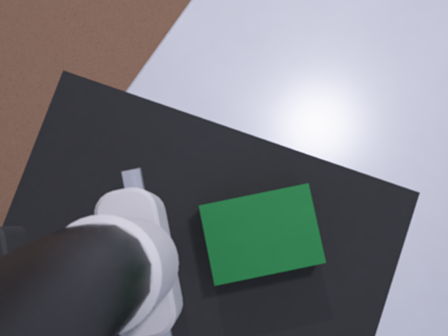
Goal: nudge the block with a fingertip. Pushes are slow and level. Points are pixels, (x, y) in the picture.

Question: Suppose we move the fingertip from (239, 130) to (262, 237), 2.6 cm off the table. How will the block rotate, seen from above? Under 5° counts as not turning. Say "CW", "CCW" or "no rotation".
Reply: no rotation
